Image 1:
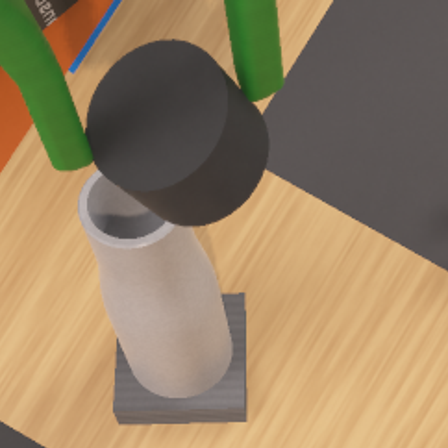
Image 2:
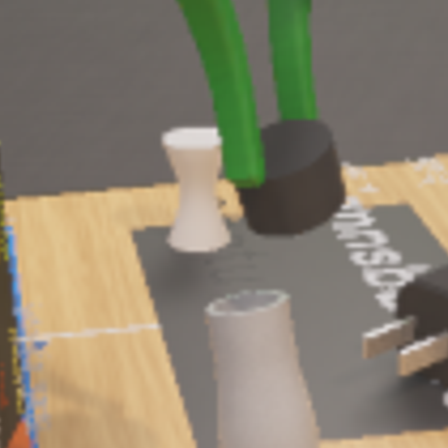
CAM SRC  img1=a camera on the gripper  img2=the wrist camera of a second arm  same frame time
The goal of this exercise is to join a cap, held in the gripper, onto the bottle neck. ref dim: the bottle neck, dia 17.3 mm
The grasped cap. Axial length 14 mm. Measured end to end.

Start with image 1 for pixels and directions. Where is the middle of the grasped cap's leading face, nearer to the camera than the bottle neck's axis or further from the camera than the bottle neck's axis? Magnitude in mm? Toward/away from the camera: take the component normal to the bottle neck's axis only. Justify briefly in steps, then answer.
Image 1: leading end at (201, 156), bottle neck at (130, 201)
Image 2: leading end at (296, 206), bottle neck at (246, 302)
Let g be the gap along the axis, d the offset away from image 1's camera, and s the offset to the right in image 1
s ≈ 12.3 mm
In image 1 it looks 3.1 mm out along the axis: 0.58 g + 0.81 d - 0.04 s = 3.1
In image 2 it looks 17.5 mm out along the axis: 0.97 g + 0.15 d + 0.2 s = 17.5
Solving: g = 16.7 mm, d = -7.5 mm
Answer: 7.5 mm nearer
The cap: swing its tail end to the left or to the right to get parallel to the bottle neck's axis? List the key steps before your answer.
Leading end at (201, 156)
10 mm back along its center line: (169, 127)
If it were straight, that would be at (192, 112)
The difference has a component of 26.1 px to the left
At about 7.26 px/mm, that's 26.1 / 7.26 = 3.6 mm
Its tail end leans asin(3.6 / 10) = 21° that way, so its leading end points to the right
Answer: Right
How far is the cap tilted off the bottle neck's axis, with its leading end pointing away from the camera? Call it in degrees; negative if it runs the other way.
6
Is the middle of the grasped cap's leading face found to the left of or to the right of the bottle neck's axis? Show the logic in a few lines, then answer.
Leading end at (201, 156), bottle neck at (130, 201)
Gap along the axis ≈ 16.6 mm
Pushed straight on, it lands at (215, 220)
Its miss has a component of 76.9 px to the right
Scale that way ≈ 6.26 px/mm
Offset = 76.9 / 6.26 = 12.3 mm
Answer: Right
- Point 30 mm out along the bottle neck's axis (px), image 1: (88, 75)
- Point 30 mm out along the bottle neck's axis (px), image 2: (223, 158)
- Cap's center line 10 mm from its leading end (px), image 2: (284, 165)
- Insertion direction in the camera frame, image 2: [0.19, 0.90, 0.38]
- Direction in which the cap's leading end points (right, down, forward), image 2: [0.33, 0.68, 0.65]
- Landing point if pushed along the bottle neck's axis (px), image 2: (307, 284)
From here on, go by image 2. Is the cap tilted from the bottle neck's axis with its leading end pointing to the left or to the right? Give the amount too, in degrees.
7° right
